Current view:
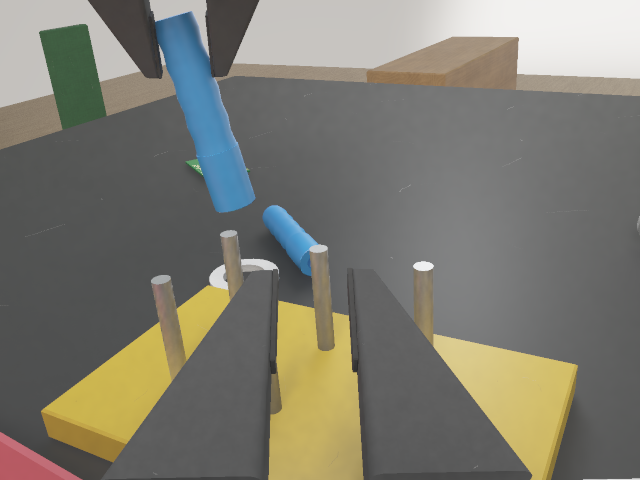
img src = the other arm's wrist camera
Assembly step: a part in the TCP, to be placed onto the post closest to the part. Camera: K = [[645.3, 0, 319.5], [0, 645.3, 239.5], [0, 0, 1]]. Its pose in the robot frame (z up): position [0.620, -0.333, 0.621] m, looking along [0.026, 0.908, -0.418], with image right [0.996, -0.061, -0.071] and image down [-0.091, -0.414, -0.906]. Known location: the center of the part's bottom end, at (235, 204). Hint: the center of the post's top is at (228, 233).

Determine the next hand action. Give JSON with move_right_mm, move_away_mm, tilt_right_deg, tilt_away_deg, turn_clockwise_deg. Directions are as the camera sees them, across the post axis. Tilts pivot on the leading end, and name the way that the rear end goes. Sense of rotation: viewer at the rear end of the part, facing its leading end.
{"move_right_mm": -4.2, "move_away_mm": 1.7, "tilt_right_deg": 10, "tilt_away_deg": -3, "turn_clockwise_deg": 0}
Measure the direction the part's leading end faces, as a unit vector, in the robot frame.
[0.19, -0.04, -0.98]
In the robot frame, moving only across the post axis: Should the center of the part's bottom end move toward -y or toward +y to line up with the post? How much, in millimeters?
+y, 1.3 mm
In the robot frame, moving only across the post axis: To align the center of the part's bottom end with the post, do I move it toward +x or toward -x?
-x
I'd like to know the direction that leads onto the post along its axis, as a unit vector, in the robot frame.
[0.00, 0.00, -1.00]
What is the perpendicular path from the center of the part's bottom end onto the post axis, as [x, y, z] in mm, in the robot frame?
[-4.3, 1.3, 0.0]
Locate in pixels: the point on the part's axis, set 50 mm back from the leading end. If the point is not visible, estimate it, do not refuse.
(191, 74)
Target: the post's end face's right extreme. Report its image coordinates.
(237, 232)
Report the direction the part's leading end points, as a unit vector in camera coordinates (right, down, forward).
[0.26, 0.89, 0.38]
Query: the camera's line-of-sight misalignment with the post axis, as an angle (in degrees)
67°
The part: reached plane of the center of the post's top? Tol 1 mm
no
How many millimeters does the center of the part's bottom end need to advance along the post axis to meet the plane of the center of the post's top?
12.5 mm
